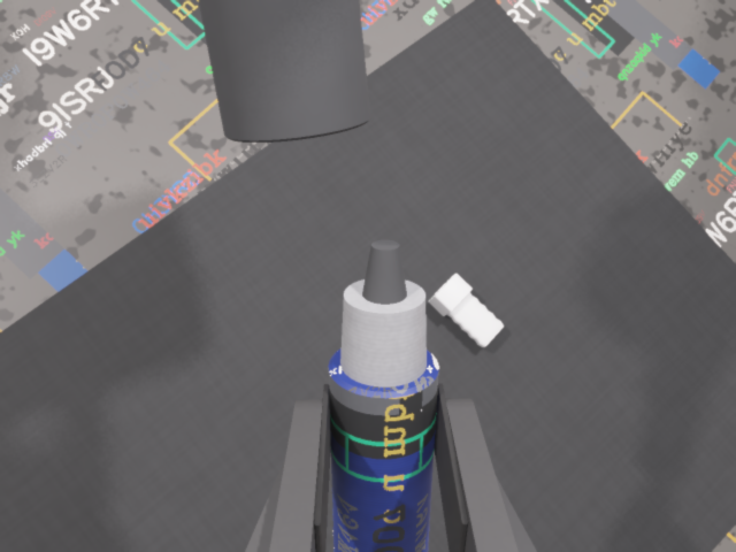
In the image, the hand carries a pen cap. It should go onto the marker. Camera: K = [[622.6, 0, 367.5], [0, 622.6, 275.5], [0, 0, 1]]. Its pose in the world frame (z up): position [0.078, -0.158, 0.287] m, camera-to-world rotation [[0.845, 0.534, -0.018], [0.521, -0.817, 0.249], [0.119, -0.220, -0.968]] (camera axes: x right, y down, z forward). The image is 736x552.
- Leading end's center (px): (298, 127)
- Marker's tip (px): (385, 244)
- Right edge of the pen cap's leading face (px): (371, 119)
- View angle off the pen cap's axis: 81°
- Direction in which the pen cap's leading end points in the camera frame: [0.10, 0.91, 0.39]
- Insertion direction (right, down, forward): [0.00, 0.91, 0.42]
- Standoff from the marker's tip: 17 mm
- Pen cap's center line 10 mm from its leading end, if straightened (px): (294, 34)
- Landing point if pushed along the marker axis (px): (304, 263)

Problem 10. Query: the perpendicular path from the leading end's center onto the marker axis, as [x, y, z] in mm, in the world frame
[7.3, 9.0, -3.7]

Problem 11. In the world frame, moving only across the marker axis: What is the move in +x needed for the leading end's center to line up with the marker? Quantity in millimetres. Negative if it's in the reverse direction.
7

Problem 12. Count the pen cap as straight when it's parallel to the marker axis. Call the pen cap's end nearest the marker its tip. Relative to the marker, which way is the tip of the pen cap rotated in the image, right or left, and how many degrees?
Right, 6 degrees

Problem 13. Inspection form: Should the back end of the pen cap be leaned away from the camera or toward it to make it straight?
The back end should be leaned 2° toward the camera.

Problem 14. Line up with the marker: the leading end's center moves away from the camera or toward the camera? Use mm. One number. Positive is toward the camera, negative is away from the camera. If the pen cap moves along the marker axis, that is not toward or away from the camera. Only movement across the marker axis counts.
-6

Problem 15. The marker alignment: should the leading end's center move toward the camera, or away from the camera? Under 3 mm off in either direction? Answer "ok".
Away

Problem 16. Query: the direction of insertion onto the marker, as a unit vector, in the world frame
[0.48, -0.64, -0.60]
